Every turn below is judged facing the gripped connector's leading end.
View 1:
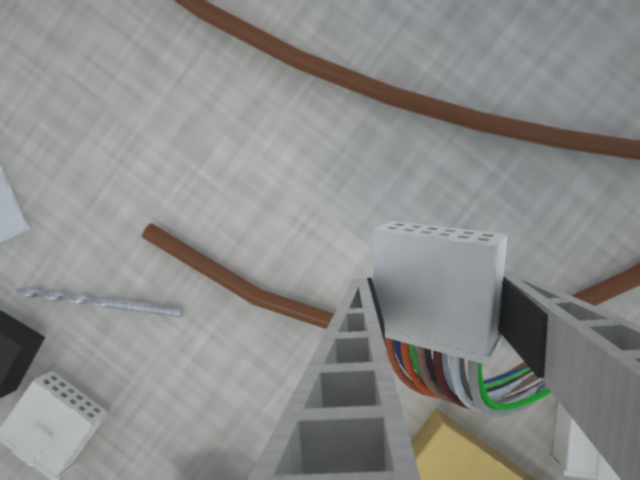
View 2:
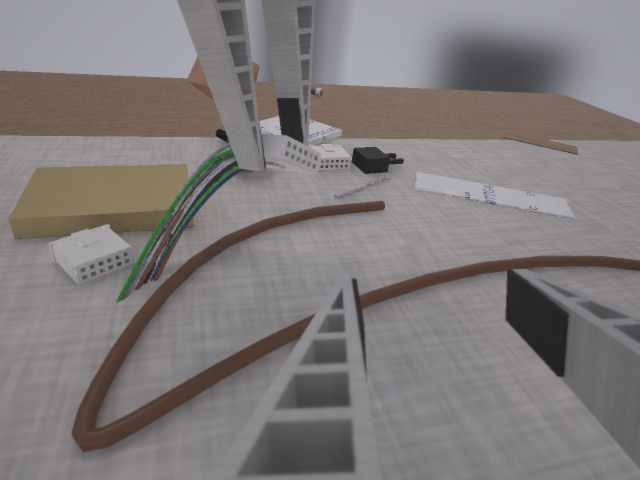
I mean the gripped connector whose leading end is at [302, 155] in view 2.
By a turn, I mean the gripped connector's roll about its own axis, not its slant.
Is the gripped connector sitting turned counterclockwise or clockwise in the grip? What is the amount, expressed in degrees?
32 degrees clockwise

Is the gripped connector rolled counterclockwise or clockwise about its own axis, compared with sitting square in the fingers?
clockwise
